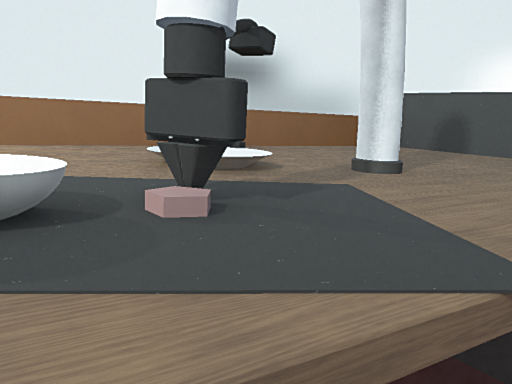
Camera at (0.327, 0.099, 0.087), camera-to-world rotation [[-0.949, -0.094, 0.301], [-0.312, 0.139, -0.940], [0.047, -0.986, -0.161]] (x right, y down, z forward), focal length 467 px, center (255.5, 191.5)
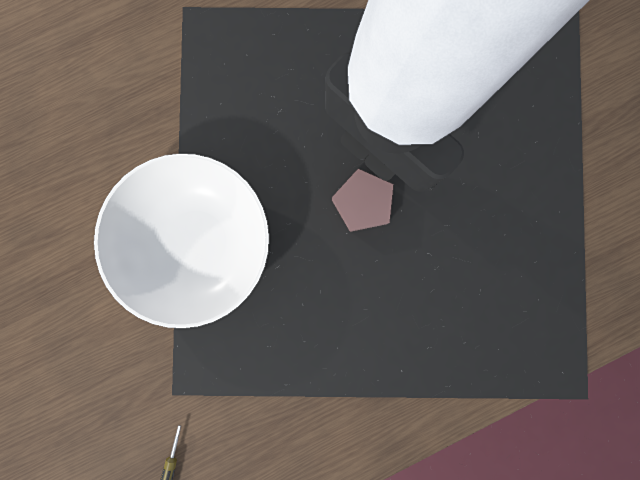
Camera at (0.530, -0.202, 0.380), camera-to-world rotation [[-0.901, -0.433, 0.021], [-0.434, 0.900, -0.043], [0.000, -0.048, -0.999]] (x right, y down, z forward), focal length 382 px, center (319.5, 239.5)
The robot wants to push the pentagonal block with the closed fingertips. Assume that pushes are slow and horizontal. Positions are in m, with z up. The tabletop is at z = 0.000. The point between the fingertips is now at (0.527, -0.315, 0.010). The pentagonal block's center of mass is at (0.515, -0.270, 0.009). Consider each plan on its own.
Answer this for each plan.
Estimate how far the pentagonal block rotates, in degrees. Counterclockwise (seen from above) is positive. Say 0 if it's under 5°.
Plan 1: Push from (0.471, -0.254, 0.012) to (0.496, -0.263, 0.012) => 0
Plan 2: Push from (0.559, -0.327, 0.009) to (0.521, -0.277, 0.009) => 0
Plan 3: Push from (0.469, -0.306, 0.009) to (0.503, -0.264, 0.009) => -32
